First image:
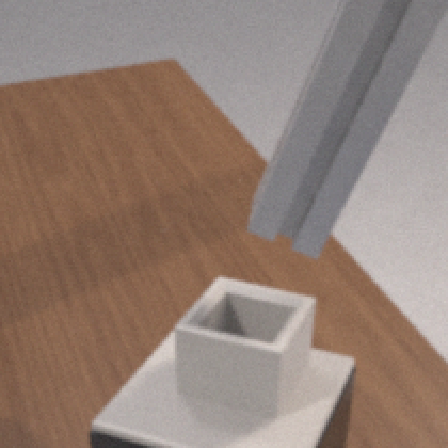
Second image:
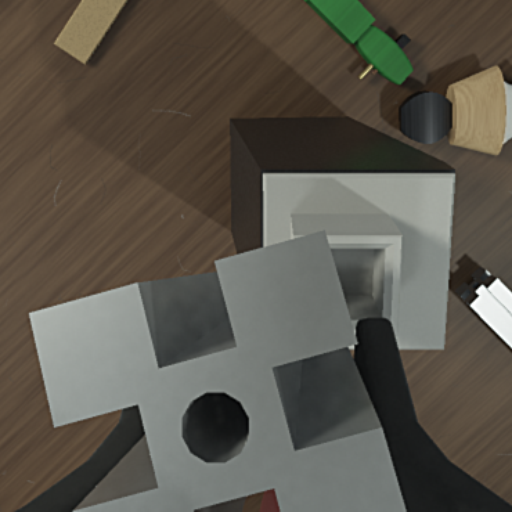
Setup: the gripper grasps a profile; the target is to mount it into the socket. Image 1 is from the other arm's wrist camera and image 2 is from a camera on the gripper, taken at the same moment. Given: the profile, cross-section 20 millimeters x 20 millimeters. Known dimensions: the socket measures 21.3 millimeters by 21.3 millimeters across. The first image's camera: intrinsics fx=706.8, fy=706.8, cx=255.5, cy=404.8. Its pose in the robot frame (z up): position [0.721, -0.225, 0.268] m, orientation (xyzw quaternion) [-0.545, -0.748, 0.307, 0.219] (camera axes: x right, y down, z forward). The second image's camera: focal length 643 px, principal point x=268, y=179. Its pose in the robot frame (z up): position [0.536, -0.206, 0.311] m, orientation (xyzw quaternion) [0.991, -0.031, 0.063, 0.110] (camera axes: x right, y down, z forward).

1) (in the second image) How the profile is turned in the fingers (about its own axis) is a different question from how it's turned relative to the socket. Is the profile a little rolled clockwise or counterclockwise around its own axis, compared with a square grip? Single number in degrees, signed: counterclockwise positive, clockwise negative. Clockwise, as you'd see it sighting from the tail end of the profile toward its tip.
16
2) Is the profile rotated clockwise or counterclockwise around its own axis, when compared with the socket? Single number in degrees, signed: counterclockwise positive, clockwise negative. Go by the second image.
16
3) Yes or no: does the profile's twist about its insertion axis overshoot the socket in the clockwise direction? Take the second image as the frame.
No
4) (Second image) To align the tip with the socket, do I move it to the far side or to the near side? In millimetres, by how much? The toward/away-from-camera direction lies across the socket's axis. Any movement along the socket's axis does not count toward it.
6.8 mm to the far side
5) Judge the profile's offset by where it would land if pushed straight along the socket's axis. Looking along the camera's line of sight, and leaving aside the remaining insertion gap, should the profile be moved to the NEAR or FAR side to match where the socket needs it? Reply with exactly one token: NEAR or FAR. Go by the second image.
FAR
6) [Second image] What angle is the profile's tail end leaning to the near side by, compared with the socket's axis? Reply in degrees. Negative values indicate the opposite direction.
20
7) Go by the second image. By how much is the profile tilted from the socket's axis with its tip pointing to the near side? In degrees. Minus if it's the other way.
-20
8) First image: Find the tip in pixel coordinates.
x=284, y=228
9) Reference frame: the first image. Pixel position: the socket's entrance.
x=247, y=311
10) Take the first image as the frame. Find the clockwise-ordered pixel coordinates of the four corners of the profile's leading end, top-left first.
x=253, y=198, x=318, y=225, x=317, y=259, x=247, y=230
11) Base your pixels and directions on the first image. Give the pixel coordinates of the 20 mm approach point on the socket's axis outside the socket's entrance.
x=250, y=243
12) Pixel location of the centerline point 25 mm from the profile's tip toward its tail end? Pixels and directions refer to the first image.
x=323, y=143
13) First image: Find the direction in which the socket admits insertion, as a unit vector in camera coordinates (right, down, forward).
[-0.04, 0.78, 0.62]
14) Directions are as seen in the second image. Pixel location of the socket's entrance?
x=346, y=287
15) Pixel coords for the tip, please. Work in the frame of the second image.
x=287, y=301
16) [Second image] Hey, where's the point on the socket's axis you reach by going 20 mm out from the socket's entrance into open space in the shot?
x=356, y=318
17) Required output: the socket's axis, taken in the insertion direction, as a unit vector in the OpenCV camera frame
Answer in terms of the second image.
[0.00, -0.22, 0.98]
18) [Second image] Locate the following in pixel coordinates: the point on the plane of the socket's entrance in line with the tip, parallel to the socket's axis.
x=285, y=275
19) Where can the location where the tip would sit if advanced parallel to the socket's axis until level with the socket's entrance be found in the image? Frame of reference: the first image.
x=280, y=286
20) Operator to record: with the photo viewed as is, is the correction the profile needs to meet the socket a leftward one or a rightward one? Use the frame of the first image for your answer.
Leftward
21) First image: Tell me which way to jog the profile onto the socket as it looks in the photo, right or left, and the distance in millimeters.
Left, 8.7 millimeters
